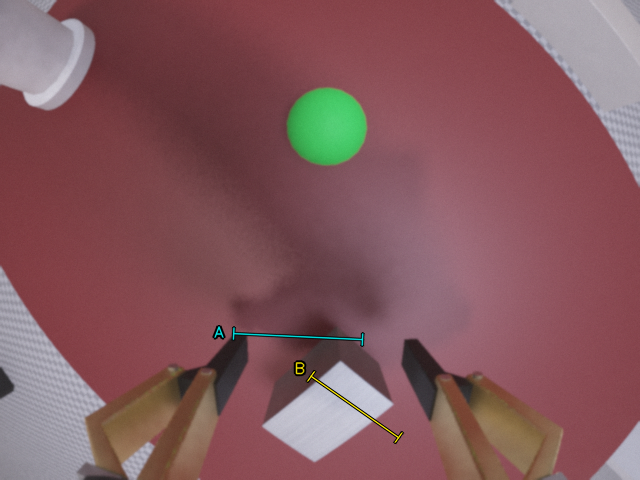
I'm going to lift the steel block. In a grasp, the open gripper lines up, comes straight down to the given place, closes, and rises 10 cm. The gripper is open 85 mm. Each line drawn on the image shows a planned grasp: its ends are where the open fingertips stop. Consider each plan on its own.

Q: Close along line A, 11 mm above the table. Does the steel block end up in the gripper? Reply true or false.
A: false

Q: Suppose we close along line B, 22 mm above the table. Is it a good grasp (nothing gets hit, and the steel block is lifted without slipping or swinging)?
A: No
